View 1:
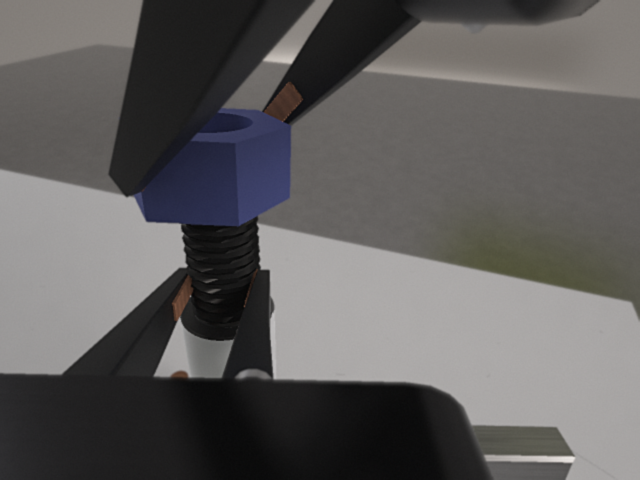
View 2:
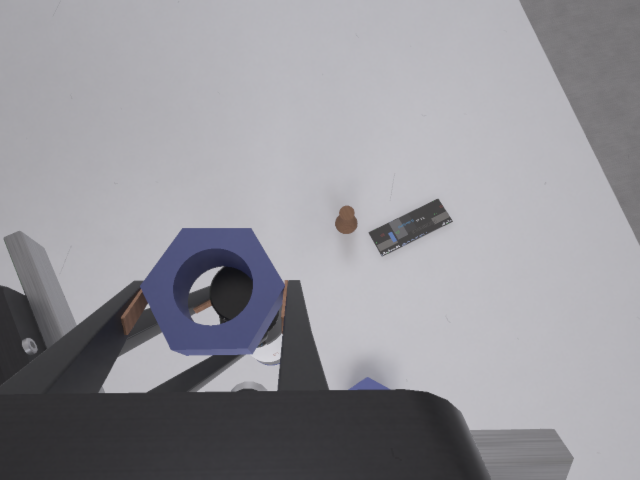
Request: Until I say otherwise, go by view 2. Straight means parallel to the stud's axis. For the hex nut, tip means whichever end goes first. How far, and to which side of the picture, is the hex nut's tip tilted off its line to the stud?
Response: 2° to the left

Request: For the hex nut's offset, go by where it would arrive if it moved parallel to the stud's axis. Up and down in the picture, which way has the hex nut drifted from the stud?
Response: Down

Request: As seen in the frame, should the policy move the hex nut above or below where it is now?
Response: Above

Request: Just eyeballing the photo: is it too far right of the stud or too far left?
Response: It's too far left.

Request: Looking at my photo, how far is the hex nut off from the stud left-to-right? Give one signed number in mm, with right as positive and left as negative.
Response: -5 mm
